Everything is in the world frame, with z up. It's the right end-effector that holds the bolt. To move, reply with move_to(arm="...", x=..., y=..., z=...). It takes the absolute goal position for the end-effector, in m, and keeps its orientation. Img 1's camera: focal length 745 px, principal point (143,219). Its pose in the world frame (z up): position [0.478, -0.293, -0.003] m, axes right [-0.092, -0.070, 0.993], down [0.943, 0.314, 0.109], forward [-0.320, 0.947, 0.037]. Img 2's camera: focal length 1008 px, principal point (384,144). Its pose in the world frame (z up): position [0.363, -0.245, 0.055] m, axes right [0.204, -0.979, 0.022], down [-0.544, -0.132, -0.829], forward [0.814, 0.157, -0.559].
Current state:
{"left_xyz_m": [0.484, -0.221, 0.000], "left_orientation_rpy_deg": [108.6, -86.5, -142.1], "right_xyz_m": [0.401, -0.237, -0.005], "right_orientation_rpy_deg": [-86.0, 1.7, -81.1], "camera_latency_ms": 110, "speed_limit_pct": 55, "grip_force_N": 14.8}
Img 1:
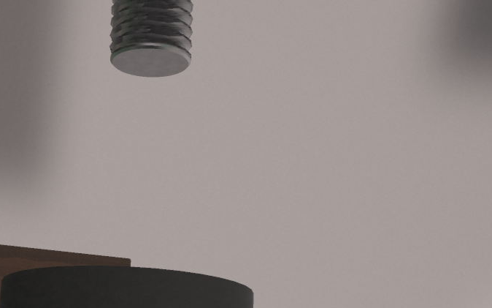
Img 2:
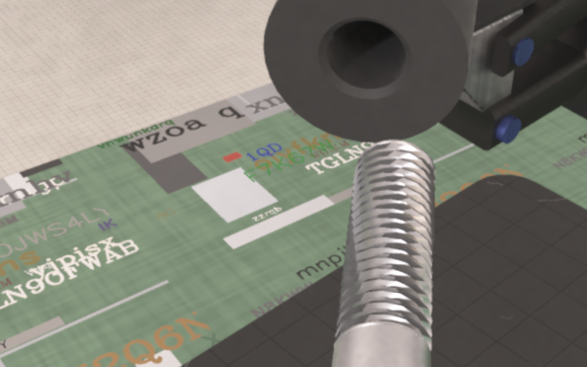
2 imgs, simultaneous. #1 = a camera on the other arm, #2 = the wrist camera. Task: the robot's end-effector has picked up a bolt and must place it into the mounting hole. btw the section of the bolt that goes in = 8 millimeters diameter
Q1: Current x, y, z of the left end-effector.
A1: [0.484, -0.221, 0.000]
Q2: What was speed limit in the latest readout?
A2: 55%
